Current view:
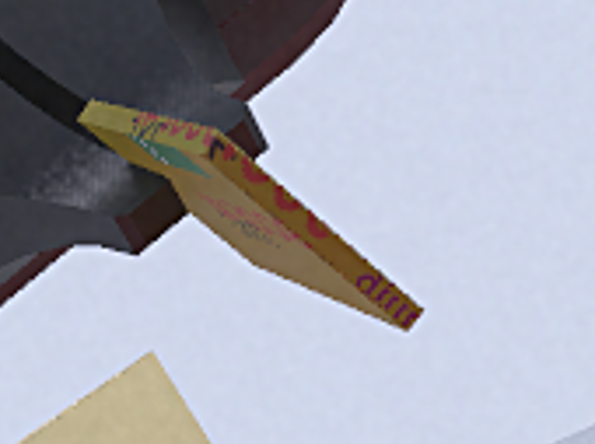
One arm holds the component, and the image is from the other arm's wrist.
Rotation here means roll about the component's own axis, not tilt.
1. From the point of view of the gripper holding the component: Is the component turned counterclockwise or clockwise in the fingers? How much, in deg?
18 degrees clockwise
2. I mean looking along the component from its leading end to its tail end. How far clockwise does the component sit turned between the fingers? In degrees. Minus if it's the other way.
-18
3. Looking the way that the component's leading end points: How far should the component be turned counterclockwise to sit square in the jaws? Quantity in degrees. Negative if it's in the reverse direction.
18
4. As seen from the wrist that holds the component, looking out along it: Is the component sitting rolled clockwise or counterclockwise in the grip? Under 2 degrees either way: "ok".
Clockwise
